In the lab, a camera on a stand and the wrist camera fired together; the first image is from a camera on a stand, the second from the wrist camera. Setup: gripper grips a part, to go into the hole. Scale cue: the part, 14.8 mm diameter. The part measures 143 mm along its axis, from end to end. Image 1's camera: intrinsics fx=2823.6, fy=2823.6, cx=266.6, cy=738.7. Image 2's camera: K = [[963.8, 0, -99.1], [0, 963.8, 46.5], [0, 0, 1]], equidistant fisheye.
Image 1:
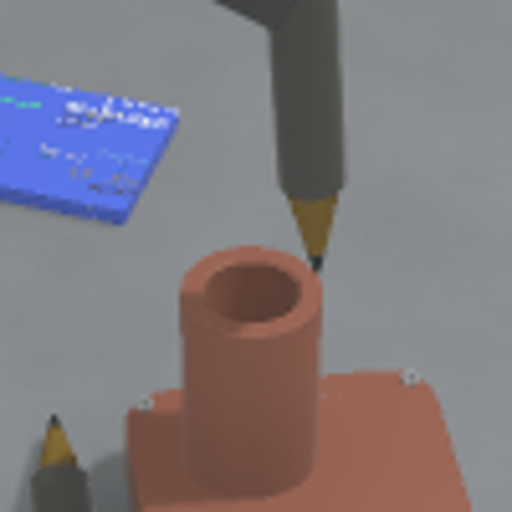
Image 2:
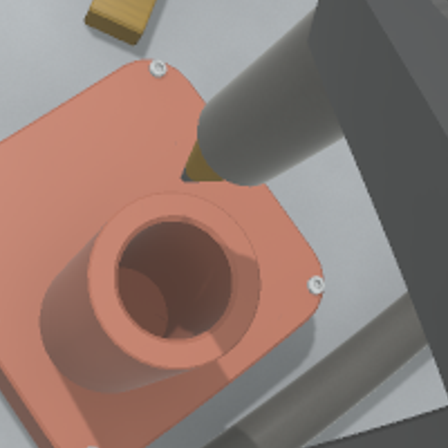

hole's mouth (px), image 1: (251, 289)
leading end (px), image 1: (317, 271)
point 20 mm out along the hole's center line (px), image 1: (252, 217)
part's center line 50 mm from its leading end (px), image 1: (306, 81)
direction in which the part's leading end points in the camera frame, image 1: [0.06, 0.66, 0.75]
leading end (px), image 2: (184, 177)
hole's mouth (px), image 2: (177, 278)
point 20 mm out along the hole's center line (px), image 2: (216, 253)
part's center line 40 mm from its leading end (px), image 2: (289, 104)
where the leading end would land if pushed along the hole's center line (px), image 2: (168, 194)
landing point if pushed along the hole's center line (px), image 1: (316, 306)
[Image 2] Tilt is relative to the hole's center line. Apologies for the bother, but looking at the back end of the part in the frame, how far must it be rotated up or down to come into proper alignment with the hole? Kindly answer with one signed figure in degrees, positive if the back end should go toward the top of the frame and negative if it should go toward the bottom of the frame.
+4°
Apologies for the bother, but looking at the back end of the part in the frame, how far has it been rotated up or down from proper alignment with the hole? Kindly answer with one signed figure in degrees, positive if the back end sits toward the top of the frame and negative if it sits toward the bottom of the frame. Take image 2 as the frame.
-4°
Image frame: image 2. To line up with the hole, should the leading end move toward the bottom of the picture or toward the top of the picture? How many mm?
down, 15 mm
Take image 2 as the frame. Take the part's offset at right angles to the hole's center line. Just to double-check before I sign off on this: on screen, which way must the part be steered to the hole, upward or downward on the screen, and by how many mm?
Downward, 15 mm
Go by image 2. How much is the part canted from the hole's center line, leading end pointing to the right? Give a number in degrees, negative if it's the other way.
-2
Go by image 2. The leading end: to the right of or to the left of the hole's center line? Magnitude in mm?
0 mm
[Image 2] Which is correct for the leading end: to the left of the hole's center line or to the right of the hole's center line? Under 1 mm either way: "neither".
neither
